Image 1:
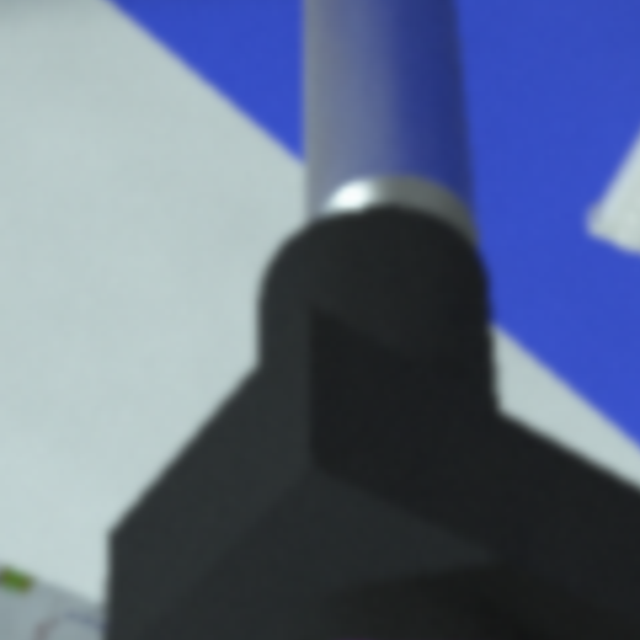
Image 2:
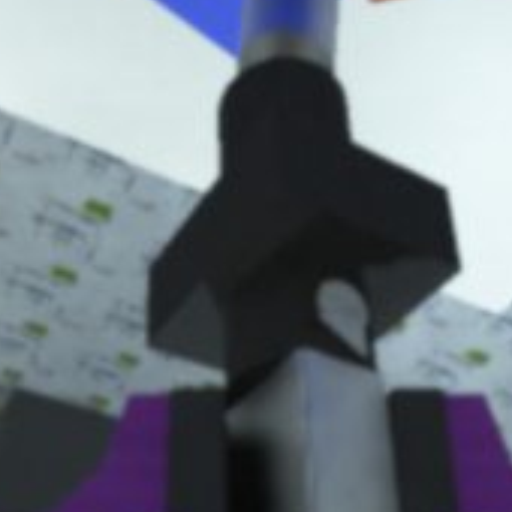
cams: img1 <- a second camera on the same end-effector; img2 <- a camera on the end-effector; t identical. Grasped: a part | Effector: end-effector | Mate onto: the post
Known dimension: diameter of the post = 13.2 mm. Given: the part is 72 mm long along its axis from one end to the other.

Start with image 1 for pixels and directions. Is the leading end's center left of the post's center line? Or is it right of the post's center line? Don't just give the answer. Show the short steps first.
Leading end at (373, 298), post at (393, 273)
Gap along the axis ≈ 3.1 mm
Pushed straight on, it lands at (372, 271)
Its miss has a component of 20.7 px left
Scale that way ≈ 13.42 px/mm
Offset = 20.7 / 13.42 = 1.5 mm
Answer: left
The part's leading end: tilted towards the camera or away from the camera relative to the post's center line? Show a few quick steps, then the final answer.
If it were straight, the part would be seen about 36° from end-on
It's seen about 42° from end-on
Its tail end leans 42 - 36 = 6° away from the camera, so its leading end points towards the camera
Answer: towards
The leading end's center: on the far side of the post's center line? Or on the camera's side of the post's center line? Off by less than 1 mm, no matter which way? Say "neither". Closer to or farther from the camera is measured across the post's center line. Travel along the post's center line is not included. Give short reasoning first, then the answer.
Image 1: leading end at (373, 298), post at (393, 273)
Image 2: leading end at (282, 111), post at (284, 85)
Let g be the gap along the axis, d the offset away from image 1's camera, and s the offset to the right in image 1
s ≈ -1.5 mm
In image 1 it looks 1.6 mm out along the axis: 0.58 g + 0.81 d + 0.01 s = 1.6
In image 2 it looks 3.2 mm out along the axis: 0.65 g - 0.14 d - 0.75 s = 3.2
Solving: g = 3.1 mm, d = -0.3 mm
Answer: neither
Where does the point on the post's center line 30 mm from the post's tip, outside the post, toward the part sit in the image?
(407, 562)
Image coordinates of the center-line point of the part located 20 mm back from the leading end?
(382, 510)
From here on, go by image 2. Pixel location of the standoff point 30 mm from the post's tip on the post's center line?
(269, 265)
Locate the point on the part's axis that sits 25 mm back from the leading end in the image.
(292, 259)
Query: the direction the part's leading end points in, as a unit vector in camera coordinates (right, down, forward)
[-0.03, -0.89, 0.46]
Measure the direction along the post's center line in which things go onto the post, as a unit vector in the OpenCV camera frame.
[0.08, -0.89, 0.44]
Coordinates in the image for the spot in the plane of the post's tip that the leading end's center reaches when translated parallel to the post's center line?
(283, 94)
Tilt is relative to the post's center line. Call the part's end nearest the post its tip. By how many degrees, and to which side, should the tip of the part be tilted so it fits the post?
6° to the right
